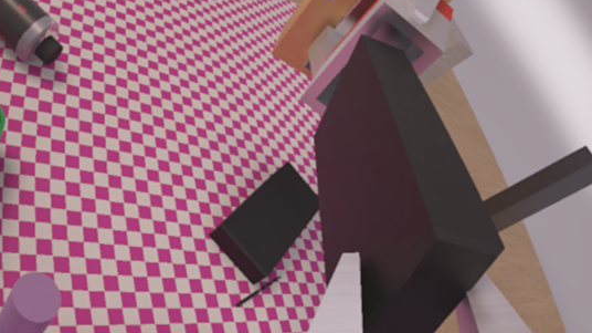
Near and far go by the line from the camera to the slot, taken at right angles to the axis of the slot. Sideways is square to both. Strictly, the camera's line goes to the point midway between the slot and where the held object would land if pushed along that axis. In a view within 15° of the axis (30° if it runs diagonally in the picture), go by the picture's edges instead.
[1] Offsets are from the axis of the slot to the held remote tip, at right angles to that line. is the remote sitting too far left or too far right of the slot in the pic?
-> too far left
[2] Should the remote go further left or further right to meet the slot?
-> right
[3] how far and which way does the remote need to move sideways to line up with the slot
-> 0.9 mm right
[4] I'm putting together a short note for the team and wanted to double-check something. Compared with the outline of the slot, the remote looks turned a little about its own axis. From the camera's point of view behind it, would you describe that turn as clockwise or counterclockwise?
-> Counterclockwise
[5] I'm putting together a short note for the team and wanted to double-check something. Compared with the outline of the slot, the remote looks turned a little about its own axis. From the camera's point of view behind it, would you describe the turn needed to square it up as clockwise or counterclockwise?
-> Clockwise
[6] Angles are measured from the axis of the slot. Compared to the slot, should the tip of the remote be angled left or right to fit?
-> Right.
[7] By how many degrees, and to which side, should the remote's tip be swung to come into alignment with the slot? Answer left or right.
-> 17 degrees, right
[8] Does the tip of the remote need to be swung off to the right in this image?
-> Yes.
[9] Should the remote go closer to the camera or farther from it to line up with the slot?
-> Closer
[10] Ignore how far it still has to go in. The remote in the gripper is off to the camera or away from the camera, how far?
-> Away from the camera, 3.1 mm.
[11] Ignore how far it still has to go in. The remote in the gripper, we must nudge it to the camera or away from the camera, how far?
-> To the camera, 3.1 mm.
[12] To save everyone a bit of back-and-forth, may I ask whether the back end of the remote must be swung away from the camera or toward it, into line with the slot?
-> Away
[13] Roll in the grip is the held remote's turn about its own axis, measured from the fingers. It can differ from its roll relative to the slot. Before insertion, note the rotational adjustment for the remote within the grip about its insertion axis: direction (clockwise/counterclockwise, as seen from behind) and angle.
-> Counterclockwise, 24°
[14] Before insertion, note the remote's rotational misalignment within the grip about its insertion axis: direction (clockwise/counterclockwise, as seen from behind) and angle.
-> Clockwise, 24°
